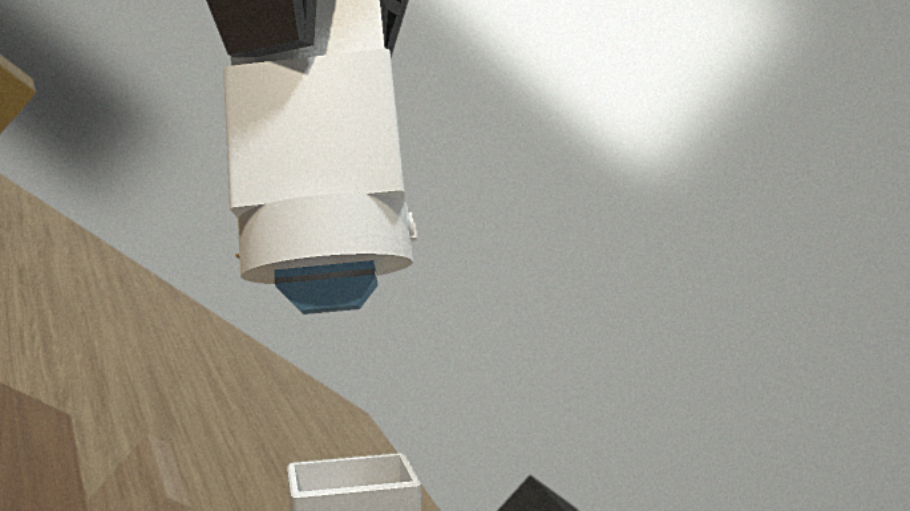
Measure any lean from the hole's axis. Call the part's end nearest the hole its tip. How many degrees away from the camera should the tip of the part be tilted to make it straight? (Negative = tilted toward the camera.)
20°

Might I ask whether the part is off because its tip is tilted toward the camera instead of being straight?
Yes

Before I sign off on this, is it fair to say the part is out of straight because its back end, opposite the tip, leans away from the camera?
Yes

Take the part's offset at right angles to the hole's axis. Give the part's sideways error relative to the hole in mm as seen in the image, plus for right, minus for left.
-2.9 mm

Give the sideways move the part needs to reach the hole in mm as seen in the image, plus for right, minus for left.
+2.9 mm

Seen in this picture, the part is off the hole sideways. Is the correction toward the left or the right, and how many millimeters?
Toward the right, 2.9 mm

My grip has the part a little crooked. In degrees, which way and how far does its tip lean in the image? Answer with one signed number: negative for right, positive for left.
-2°

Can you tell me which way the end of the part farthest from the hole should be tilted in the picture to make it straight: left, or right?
Right

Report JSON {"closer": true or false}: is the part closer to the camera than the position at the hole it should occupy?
{"closer": false}

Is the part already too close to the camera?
No
